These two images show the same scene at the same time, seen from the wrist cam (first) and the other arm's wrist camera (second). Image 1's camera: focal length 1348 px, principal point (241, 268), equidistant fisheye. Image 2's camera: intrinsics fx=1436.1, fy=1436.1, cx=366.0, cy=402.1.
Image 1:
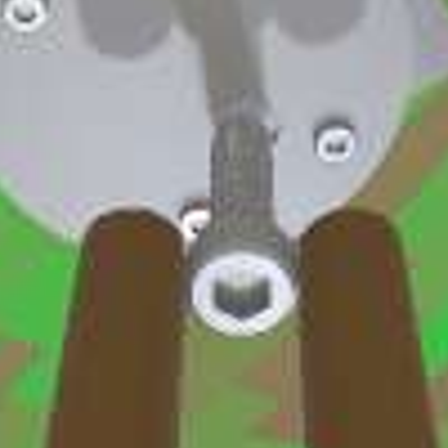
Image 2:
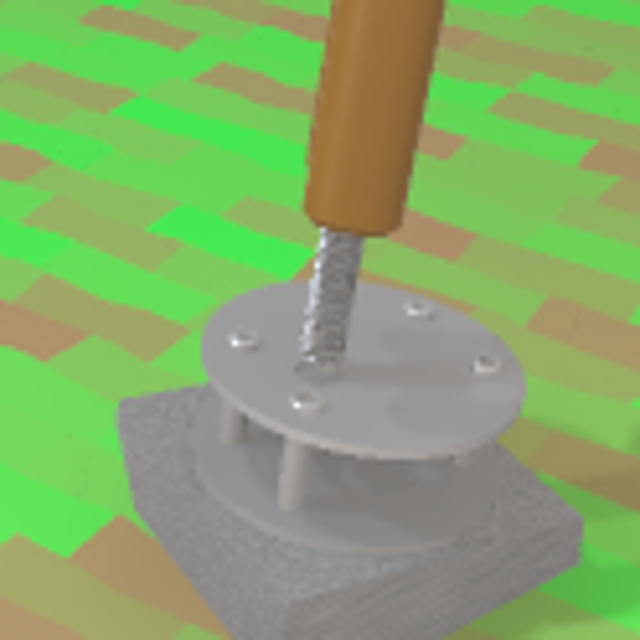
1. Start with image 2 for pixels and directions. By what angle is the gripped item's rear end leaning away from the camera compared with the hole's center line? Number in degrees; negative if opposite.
4.5
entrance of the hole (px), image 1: (246, 128)
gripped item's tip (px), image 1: (241, 139)
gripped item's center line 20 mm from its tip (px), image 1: (241, 219)
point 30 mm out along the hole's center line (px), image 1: (267, 254)
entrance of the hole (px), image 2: (318, 372)
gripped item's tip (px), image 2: (321, 356)
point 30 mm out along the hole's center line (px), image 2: (344, 219)
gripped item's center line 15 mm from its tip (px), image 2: (335, 278)
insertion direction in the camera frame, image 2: [-0.16, 0.84, 0.52]
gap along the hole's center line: 2.9 mm
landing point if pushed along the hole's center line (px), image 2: (319, 370)
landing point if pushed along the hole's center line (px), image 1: (240, 129)
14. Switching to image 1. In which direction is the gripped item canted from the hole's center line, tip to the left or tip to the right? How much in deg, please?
4.3° right
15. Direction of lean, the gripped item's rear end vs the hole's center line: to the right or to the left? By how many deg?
4.3° left
